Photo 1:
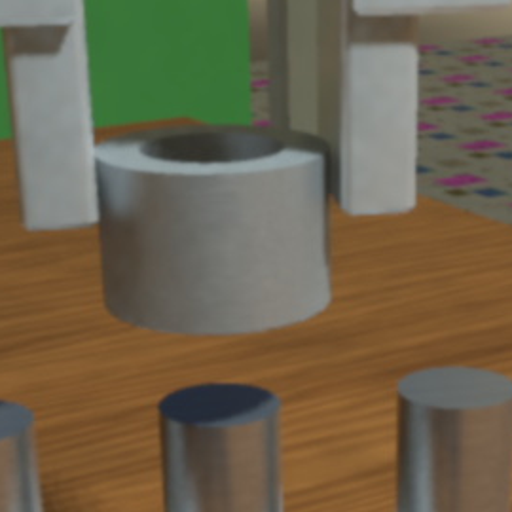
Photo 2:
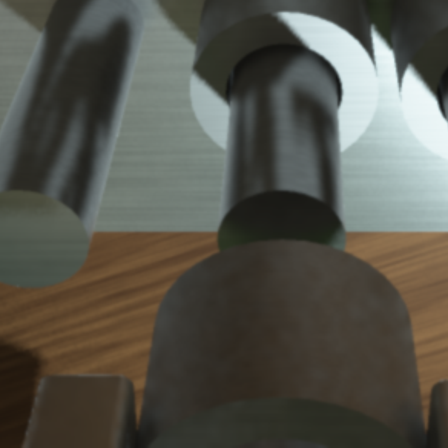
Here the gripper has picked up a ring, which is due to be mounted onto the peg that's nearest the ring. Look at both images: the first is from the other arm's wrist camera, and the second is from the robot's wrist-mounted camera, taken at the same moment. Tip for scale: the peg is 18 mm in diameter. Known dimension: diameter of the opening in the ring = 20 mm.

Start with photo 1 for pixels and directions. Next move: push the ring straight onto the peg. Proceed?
Yes. It's lined up and straight, so guide it straight on.

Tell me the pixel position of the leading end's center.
[217, 299]

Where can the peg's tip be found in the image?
[219, 404]

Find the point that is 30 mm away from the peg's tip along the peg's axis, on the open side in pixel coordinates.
[210, 200]

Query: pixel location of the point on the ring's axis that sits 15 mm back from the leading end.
[213, 194]

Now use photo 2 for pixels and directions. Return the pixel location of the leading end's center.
[283, 335]

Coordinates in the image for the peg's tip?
[281, 240]

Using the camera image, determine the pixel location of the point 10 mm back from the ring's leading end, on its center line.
[282, 406]

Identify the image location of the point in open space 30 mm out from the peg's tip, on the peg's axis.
[278, 438]

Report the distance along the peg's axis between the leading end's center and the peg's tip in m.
0.016 m

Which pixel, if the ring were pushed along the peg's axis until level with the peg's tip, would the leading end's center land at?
[284, 241]

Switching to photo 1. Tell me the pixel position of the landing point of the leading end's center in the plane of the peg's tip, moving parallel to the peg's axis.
[221, 404]
